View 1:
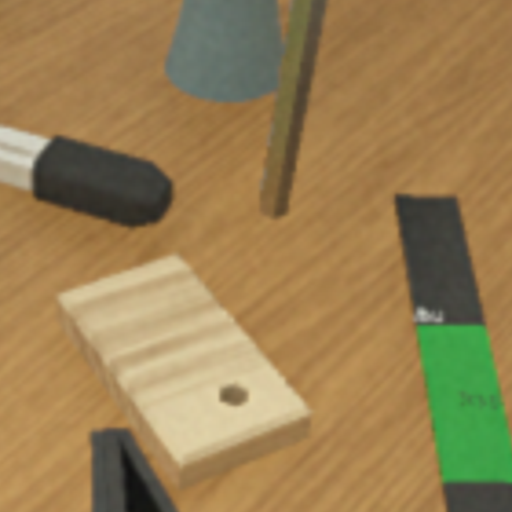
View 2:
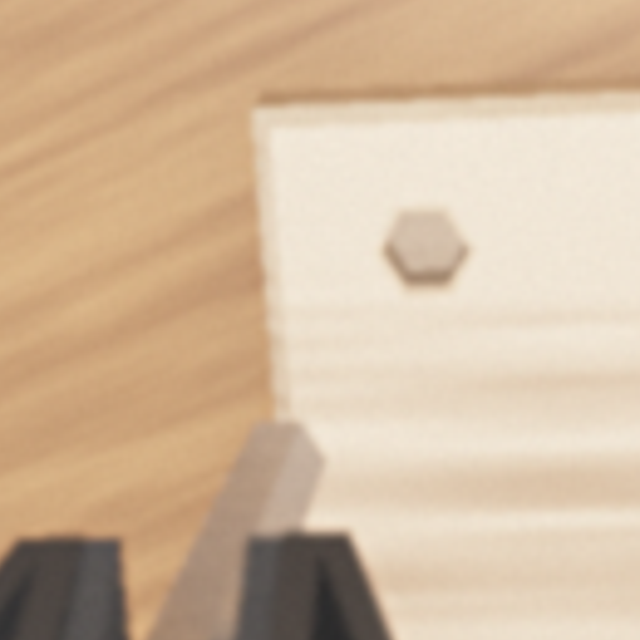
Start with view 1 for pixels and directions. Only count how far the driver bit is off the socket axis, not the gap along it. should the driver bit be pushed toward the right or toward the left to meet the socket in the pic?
toward the left

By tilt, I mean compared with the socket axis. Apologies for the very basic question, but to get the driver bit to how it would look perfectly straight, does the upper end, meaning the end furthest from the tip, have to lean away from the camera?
Yes

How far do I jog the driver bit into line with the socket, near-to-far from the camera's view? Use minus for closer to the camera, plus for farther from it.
-7.9 mm

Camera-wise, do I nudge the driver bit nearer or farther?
nearer

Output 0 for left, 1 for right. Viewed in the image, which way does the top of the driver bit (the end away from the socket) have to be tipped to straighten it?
0
